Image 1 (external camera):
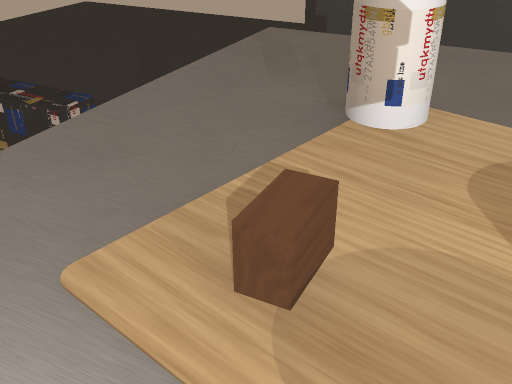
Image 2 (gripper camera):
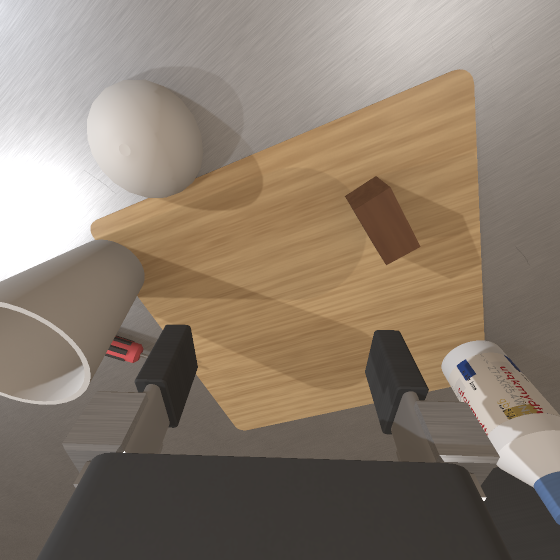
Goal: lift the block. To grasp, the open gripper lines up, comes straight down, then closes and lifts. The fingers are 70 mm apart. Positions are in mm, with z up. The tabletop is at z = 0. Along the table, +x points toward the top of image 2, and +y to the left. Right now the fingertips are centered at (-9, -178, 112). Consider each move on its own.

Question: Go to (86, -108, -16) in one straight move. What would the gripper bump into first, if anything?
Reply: The dome

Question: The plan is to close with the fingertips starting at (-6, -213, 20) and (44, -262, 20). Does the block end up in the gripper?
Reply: Yes.

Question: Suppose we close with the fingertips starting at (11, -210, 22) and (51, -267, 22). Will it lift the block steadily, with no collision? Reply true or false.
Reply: true

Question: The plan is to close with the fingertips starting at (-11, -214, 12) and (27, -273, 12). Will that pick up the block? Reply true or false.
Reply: true

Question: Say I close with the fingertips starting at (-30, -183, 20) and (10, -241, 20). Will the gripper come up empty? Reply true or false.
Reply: true

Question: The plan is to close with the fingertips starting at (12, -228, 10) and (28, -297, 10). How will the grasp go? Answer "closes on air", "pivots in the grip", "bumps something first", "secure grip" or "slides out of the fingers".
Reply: bumps something first
